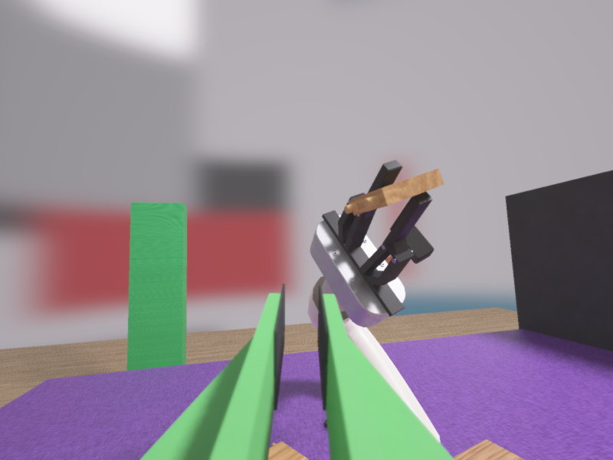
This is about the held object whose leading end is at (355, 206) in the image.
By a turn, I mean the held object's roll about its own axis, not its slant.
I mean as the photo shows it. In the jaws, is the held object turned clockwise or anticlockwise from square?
clockwise
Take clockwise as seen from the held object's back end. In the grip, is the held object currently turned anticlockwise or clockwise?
anticlockwise
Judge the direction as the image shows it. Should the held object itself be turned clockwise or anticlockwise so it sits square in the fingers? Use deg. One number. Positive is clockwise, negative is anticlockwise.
-31
